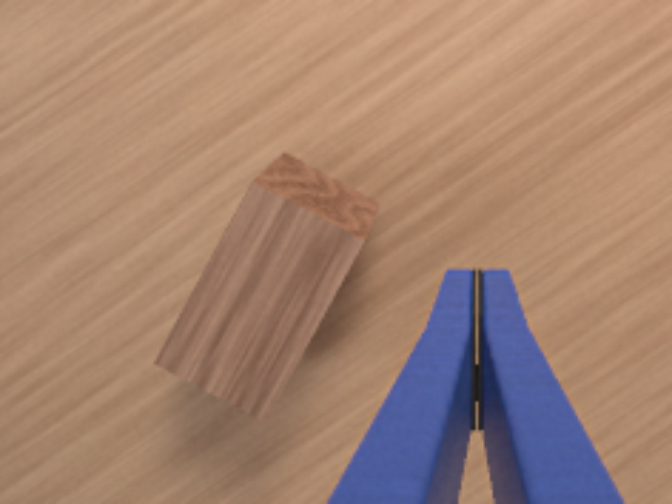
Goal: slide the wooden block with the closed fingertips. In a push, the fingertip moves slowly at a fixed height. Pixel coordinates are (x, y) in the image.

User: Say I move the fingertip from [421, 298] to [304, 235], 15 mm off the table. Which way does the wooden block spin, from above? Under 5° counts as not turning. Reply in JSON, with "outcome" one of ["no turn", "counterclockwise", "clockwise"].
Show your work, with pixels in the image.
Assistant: In the image, it goes mostly left.
The center of mass is at [275, 277]. Projected to the push's height, it's at [278, 273].
The push's line passes above the center of mass.
Pushing left, above the center of mass, turns it counterclockwise.
Answer: {"outcome": "counterclockwise"}
